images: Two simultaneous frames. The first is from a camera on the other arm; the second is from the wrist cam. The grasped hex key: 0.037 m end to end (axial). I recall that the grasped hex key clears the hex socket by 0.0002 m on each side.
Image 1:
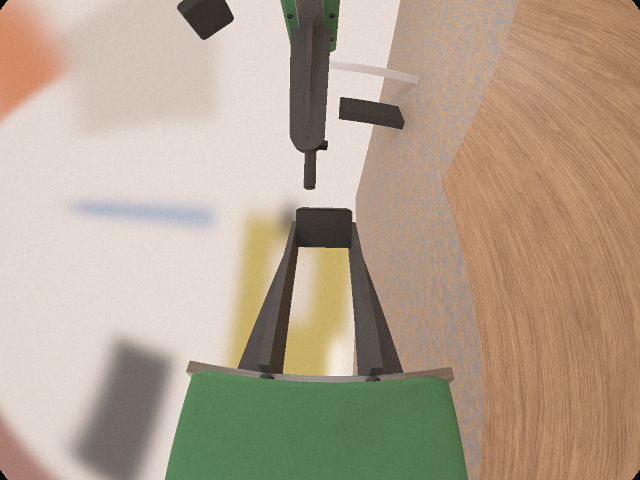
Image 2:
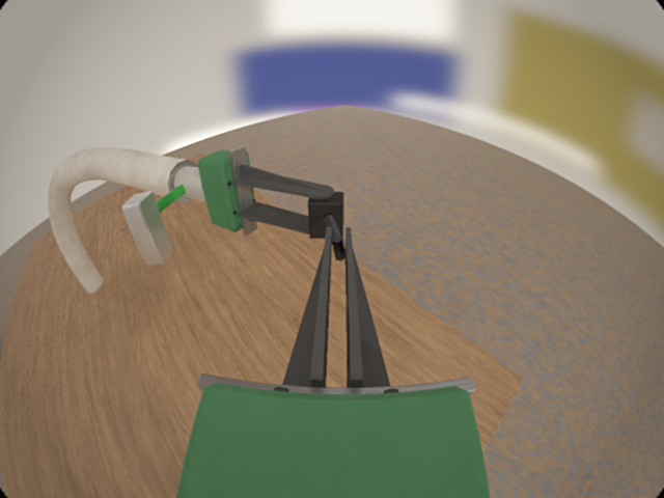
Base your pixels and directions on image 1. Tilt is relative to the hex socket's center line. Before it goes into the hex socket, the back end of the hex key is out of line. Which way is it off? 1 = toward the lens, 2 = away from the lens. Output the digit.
2

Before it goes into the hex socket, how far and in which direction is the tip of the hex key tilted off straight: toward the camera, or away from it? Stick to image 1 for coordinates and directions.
12° toward the camera

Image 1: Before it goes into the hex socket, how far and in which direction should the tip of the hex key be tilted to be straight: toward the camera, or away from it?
12° away from the camera

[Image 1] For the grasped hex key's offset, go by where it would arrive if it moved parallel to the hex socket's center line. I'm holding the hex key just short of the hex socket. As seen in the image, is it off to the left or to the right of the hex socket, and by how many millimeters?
To the left, 6.6 mm
